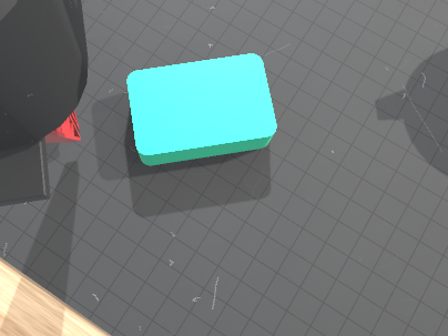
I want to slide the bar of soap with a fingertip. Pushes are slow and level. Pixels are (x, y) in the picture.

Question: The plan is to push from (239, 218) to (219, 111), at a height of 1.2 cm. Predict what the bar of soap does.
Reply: It slides, and turns counterclockwise by about 20° (seen from above).
